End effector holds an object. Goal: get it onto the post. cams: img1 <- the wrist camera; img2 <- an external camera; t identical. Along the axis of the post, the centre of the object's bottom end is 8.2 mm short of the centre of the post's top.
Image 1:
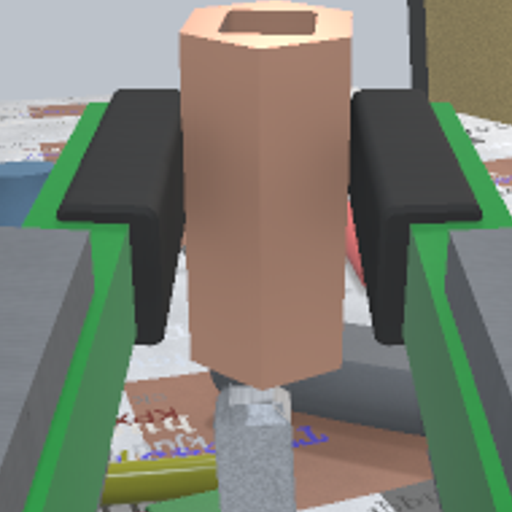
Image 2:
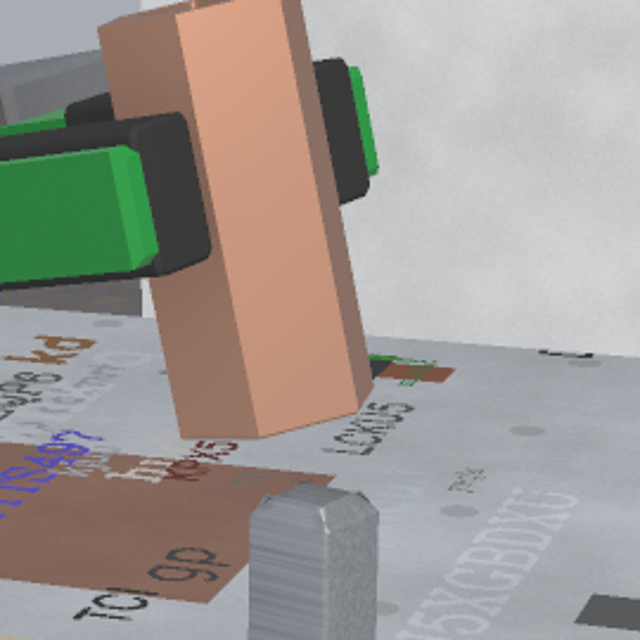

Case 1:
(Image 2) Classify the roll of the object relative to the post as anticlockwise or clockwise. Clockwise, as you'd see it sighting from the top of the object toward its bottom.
clockwise
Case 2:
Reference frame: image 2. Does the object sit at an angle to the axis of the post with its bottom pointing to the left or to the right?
right
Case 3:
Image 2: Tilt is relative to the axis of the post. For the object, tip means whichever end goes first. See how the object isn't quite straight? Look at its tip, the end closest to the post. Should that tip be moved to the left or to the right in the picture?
Left
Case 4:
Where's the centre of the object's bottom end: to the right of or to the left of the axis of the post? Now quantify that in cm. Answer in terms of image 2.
0.36 cm left
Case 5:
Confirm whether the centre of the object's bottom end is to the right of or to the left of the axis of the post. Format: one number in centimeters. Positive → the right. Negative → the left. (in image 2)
-0.36
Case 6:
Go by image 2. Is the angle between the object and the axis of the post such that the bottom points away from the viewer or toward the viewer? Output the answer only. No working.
toward
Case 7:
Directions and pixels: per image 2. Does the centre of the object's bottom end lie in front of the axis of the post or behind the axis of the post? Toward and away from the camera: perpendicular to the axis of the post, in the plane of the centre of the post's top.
in front
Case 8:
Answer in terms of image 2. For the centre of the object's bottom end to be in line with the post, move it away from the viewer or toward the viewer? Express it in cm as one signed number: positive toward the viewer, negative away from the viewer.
-0.07
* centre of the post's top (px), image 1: (251, 394)
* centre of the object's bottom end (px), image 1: (269, 343)
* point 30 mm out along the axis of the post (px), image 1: (237, 166)
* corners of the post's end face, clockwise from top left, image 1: (222, 383), (282, 381), (283, 407), (219, 409)
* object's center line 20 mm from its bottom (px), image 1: (269, 196)
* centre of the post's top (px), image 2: (314, 494)
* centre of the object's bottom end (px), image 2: (278, 415)
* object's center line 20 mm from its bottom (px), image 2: (239, 214)
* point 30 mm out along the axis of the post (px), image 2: (319, 192)
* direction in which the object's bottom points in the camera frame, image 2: [0.21, 0.96, 0.20]
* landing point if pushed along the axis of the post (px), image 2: (277, 495)
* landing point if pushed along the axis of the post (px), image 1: (272, 402)
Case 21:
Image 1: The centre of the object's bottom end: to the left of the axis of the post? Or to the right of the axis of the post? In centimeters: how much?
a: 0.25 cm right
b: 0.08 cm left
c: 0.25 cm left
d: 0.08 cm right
a
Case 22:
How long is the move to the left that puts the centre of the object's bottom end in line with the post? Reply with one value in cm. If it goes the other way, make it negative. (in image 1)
0.25
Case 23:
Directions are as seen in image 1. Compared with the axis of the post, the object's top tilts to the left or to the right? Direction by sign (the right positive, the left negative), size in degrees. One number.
2
